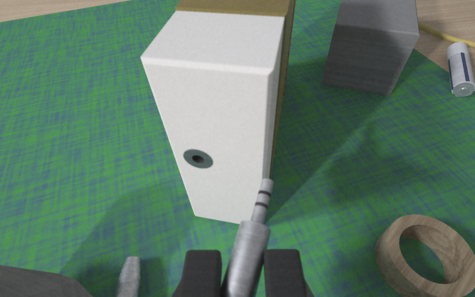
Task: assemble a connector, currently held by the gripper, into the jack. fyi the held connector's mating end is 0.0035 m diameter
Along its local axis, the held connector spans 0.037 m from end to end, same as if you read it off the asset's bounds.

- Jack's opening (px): [198, 159]
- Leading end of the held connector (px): [268, 180]
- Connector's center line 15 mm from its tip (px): [254, 231]
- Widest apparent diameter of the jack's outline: 13 px
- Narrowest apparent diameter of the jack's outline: 7 px
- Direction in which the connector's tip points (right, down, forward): [0.29, -0.80, 0.53]
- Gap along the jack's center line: 2 mm
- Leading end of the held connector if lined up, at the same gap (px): [195, 165]
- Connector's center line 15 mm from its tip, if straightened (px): [260, 230]
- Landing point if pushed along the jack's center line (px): [269, 173]

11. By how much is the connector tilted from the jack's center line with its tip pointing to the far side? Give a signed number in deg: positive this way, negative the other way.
-6

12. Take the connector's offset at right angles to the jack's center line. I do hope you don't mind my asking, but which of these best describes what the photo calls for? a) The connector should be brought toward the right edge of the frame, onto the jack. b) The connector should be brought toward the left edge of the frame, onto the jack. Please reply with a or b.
b

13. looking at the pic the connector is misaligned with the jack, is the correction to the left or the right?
to the left
